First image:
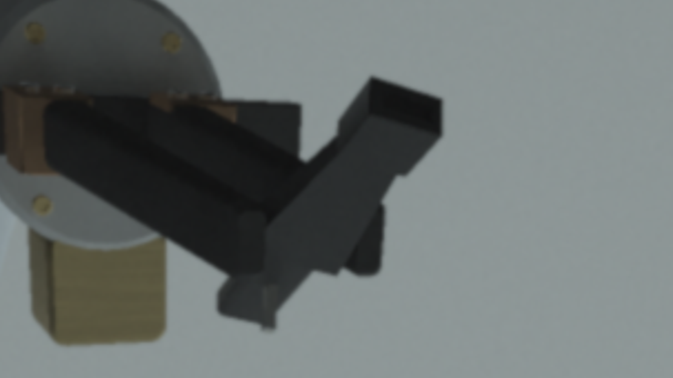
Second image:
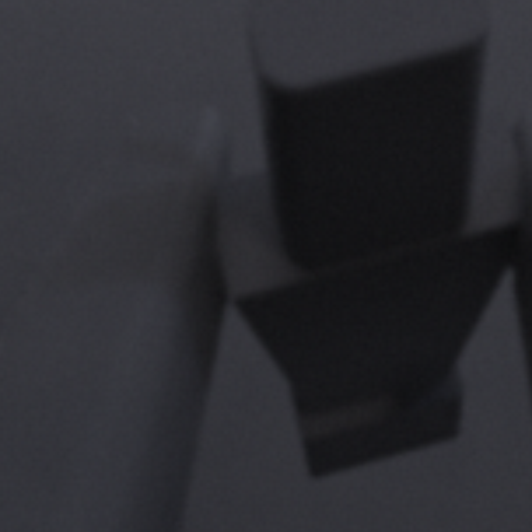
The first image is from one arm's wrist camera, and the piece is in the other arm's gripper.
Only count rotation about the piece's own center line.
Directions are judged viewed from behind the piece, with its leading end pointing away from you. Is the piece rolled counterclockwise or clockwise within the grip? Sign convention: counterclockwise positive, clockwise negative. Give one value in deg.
+15
